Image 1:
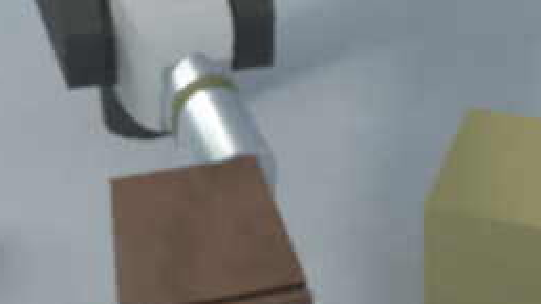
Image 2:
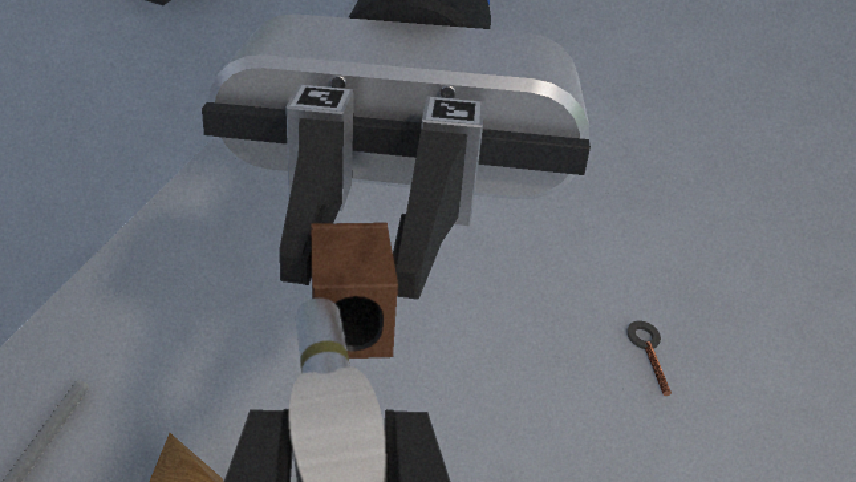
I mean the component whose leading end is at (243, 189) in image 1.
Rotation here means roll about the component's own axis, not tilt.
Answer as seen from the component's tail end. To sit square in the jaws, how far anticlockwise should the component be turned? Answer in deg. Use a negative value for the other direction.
-4

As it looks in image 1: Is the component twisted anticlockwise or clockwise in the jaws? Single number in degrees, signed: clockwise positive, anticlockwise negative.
4

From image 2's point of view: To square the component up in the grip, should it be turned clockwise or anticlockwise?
Clockwise
